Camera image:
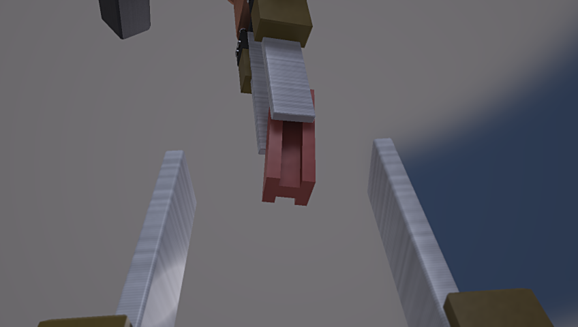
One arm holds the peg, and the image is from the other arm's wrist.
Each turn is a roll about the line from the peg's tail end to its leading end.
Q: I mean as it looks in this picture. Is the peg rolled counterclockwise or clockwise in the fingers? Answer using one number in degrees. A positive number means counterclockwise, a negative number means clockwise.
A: +7
